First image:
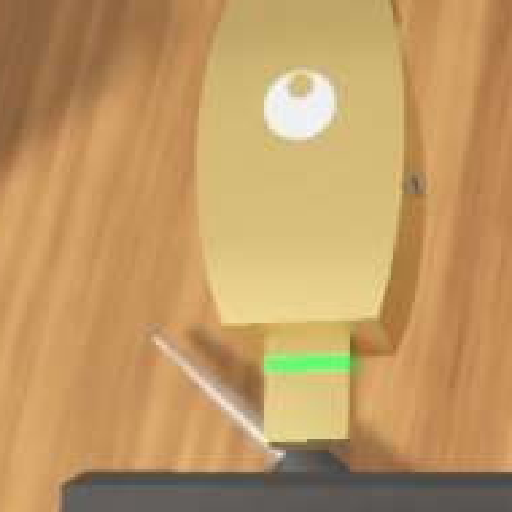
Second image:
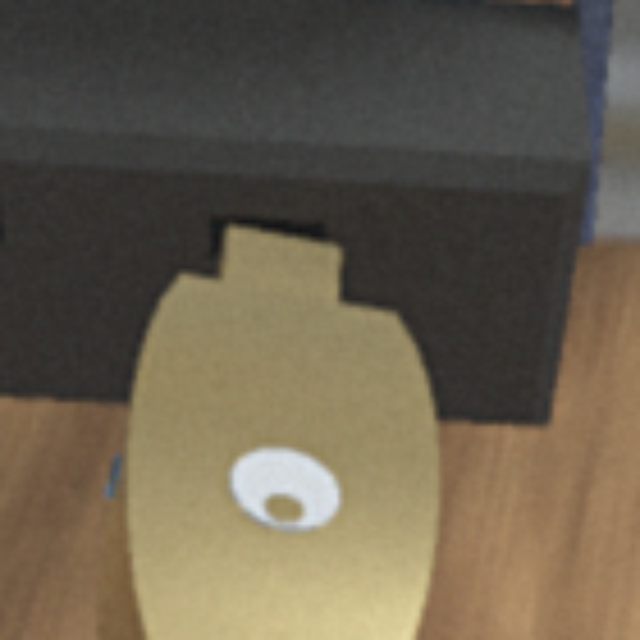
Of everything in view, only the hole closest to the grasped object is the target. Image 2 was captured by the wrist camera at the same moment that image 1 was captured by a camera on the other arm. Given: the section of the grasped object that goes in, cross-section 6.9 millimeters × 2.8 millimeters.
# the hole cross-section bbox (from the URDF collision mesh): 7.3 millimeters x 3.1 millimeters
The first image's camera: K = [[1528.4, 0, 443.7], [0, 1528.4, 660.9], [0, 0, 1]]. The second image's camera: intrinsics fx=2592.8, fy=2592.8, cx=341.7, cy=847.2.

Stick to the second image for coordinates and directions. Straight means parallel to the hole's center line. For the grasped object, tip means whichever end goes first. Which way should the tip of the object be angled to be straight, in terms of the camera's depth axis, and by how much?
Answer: Away from the camera, 3°

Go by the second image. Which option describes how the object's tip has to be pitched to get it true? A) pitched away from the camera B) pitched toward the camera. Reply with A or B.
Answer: A

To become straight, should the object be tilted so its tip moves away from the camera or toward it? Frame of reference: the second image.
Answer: It should be tilted so its tip moves away from the camera.

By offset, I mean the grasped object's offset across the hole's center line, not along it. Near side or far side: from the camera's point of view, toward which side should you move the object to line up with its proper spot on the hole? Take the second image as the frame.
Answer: Far side

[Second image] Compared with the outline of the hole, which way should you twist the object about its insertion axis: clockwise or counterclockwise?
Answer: Twist it counterclockwise.

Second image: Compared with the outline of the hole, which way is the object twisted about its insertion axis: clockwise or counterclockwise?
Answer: It's twisted clockwise.

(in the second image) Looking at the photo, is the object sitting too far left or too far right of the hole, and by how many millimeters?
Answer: Too far right, 0.7 mm

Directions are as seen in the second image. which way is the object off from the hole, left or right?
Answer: right

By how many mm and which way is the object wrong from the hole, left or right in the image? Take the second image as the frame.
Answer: 0.7 mm right
